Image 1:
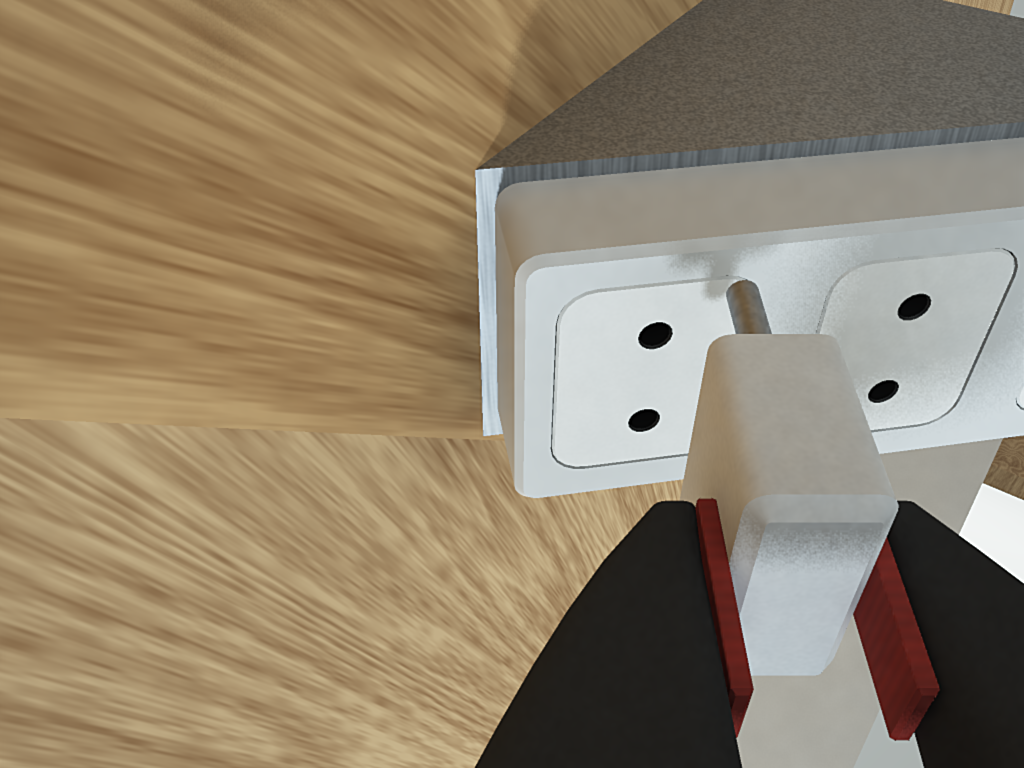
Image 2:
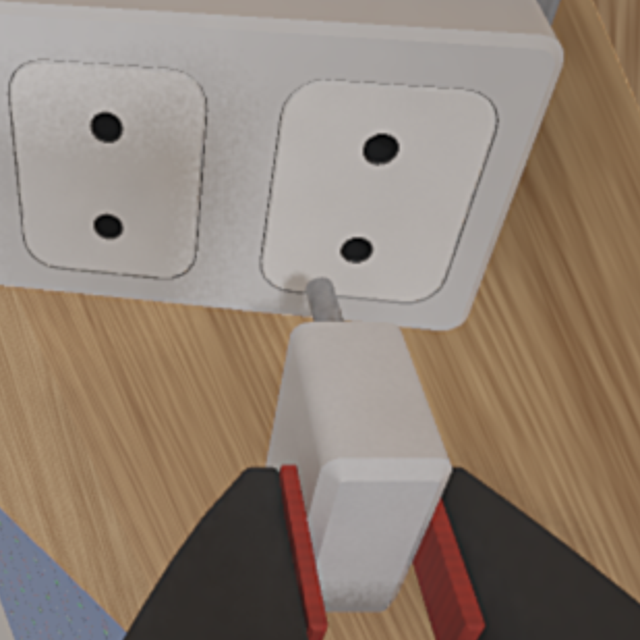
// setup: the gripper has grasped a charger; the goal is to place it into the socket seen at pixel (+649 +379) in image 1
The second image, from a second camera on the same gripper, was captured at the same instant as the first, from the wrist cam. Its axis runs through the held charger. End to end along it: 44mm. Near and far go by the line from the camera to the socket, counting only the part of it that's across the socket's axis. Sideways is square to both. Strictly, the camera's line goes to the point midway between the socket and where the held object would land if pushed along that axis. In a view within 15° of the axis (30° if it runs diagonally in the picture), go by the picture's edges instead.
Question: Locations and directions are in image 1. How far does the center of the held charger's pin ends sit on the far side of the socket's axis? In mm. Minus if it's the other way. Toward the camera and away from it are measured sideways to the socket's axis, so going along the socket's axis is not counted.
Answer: -13.6

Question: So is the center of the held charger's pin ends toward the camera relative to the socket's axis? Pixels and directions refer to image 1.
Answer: yes

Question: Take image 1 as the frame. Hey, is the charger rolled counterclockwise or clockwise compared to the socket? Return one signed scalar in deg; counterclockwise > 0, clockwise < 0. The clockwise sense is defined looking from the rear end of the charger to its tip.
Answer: 0.0

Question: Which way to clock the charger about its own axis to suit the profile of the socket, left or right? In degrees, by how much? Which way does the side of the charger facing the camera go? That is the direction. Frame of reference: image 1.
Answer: 0.0°

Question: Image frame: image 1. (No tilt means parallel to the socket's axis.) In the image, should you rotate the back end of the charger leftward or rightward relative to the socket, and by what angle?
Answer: Rightward, 8.6°

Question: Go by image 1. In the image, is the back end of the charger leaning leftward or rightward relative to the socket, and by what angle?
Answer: Leftward, 8.6°

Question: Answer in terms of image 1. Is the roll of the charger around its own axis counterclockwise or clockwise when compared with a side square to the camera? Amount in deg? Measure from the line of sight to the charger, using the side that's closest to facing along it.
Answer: clockwise, 19.0°
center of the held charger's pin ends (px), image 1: (730, 343)
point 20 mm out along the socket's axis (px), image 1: (685, 470)
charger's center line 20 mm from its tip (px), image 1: (756, 446)
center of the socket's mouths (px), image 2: (368, 202)
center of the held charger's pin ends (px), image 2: (309, 330)
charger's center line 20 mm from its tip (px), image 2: (331, 417)
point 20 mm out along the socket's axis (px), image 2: (374, 276)
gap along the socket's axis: 12.6 mm
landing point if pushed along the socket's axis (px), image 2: (309, 285)
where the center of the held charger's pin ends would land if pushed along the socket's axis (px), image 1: (703, 289)

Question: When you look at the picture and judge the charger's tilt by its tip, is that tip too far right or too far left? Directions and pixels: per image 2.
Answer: The tip is too far left.

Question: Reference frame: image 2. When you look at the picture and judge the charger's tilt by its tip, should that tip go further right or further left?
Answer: The tip should go further right.
